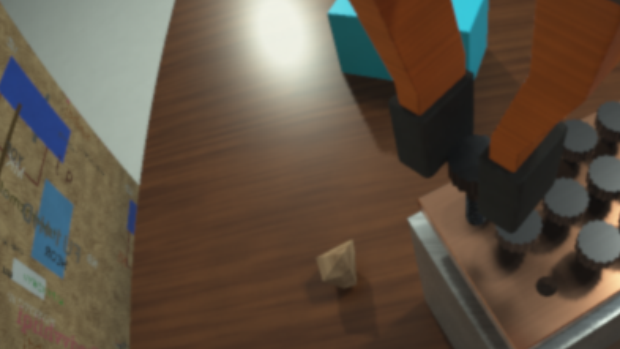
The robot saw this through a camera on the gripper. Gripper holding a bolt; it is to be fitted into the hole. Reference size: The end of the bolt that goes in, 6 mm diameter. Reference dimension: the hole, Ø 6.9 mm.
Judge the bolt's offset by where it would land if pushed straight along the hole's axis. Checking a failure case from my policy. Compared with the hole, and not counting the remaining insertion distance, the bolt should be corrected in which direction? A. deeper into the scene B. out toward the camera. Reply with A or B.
B
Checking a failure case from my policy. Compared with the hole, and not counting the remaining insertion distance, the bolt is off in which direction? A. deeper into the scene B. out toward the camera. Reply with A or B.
A
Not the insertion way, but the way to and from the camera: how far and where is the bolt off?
8.7 mm too far from the camera
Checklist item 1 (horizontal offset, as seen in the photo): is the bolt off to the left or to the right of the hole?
Left
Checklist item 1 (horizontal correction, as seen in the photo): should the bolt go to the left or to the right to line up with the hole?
Right
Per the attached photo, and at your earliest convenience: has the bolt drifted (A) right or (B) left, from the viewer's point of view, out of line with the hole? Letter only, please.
B
